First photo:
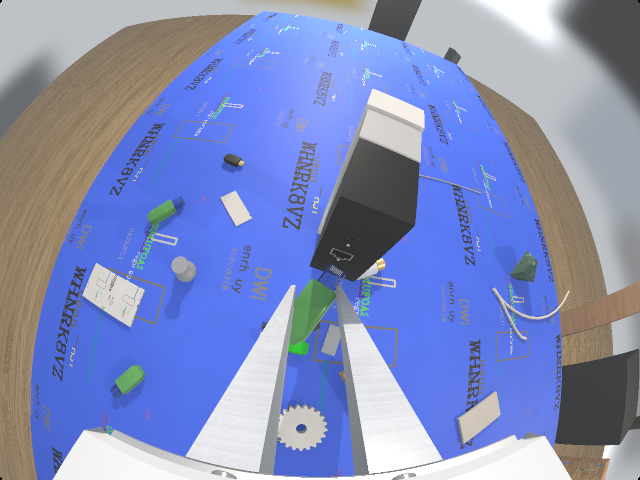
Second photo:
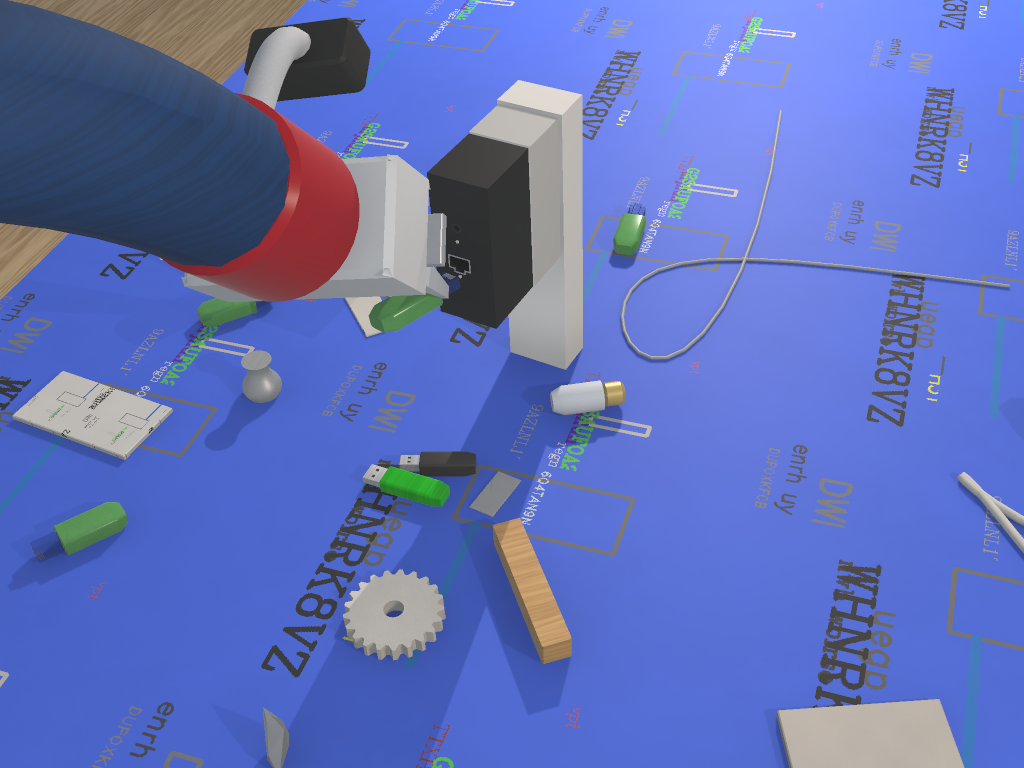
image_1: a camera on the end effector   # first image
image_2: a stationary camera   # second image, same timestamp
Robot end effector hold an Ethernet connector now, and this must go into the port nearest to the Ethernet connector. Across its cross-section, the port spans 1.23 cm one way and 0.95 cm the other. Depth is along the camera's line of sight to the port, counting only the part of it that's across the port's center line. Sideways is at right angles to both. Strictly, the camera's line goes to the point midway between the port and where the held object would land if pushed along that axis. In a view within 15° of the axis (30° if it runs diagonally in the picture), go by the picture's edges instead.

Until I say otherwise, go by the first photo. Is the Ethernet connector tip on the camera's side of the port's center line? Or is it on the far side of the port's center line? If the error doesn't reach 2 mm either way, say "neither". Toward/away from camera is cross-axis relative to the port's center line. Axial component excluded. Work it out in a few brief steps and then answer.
The first photo: tip at (337, 270), port at (341, 254)
The second photo: tip at (452, 279), port at (459, 263)
Let g be the gap along the axis, d the offset away from the first photo's camera, and s the offset to the right in the first photo
s ≈ 0.4 mm
In the first photo it looks 10.1 mm out along the axis: 0.9 g + 0.43 d = 10.1
In the second photo it looks 3.4 mm across the axis (right is positive): 0.72 d + 0.7 s = 3.4
Solving: g = 9.2 mm, d = 4.3 mm
So: Far side

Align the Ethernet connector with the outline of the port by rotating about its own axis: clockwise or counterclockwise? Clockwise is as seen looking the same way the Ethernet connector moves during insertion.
Clockwise

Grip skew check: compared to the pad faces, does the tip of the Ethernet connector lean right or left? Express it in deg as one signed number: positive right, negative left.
35

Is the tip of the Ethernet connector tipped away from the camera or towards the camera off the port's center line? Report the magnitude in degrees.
3° away
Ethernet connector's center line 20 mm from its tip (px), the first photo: (319, 295)
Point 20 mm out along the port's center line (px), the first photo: (332, 283)
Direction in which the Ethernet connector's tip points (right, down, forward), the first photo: [0.57, -0.69, 0.44]
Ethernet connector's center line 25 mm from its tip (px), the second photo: (417, 299)
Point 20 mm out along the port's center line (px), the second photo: (440, 283)
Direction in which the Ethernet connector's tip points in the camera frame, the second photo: [0.73, -0.48, 0.49]
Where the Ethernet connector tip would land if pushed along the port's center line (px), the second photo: (461, 270)
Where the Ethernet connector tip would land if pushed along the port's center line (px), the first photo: (341, 257)
